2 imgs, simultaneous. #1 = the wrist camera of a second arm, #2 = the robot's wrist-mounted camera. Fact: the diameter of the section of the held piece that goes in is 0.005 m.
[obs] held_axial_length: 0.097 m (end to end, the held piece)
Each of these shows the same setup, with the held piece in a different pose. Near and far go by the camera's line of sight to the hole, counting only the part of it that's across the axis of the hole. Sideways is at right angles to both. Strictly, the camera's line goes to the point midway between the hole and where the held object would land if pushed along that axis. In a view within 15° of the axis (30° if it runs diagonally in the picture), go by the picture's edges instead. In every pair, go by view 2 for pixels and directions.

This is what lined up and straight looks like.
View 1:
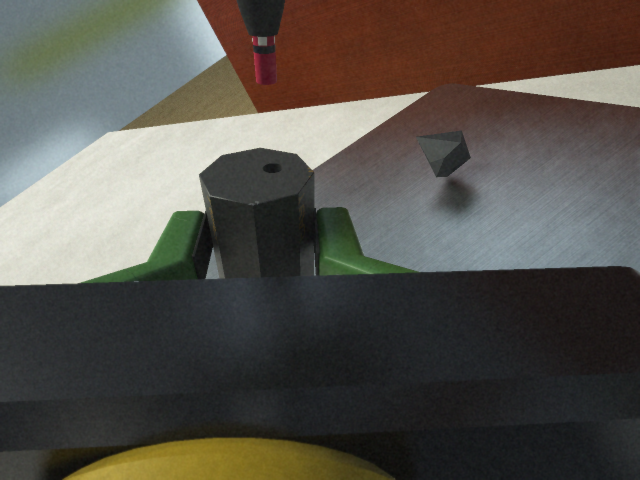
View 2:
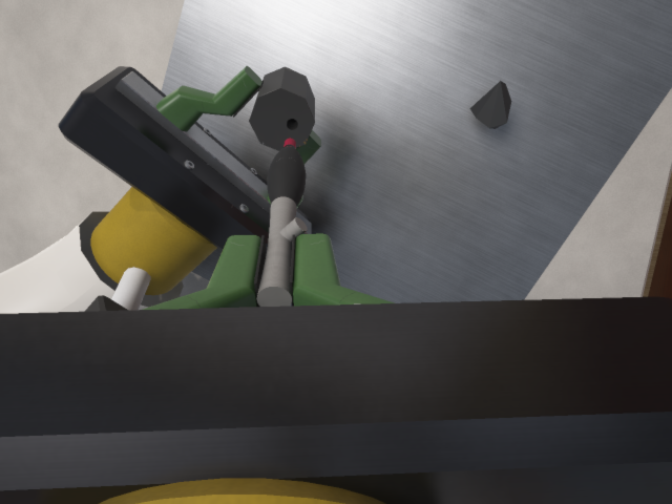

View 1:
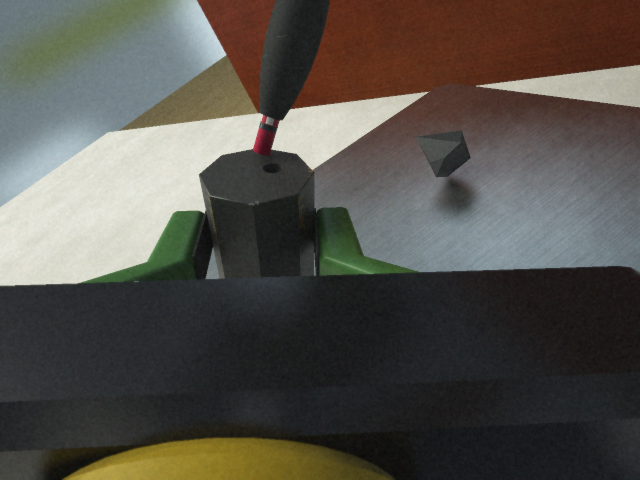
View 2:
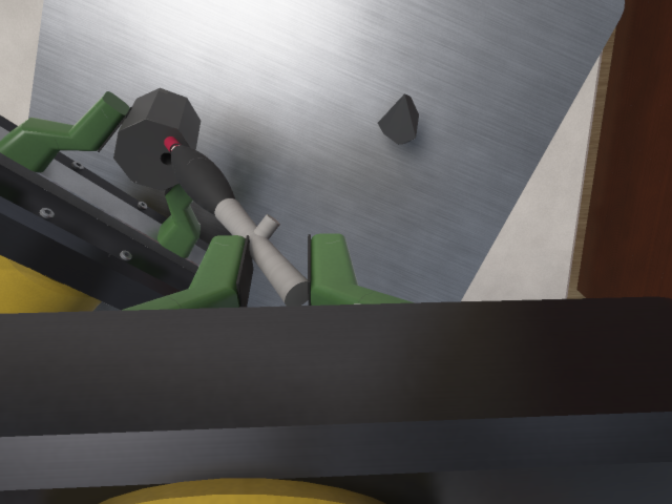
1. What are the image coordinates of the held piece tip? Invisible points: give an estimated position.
(170, 142)

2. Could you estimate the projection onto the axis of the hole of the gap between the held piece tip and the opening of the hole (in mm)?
1 mm

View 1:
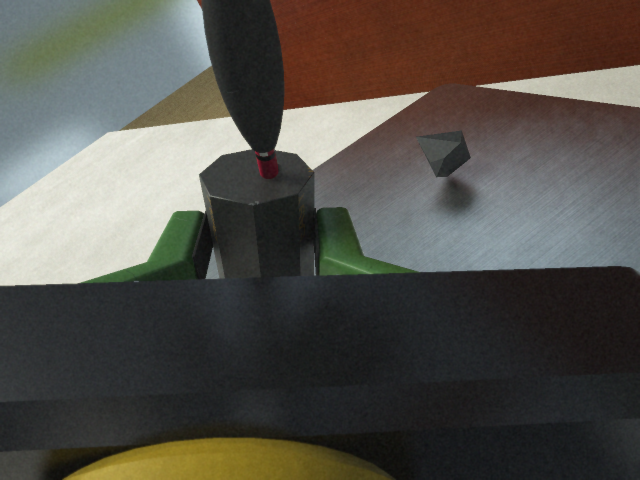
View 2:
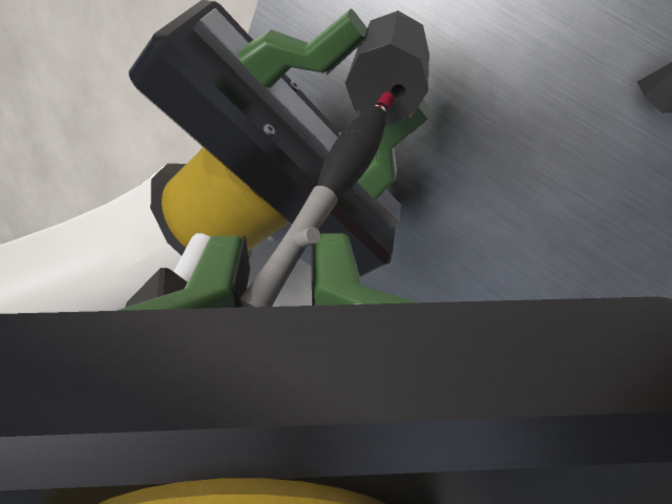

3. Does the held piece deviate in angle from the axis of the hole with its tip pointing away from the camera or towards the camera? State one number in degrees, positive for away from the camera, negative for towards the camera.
-11.7

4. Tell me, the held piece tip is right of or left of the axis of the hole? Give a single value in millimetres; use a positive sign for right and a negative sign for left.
-3

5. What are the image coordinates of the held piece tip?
(388, 97)

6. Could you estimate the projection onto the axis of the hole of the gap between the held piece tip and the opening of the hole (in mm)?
1 mm
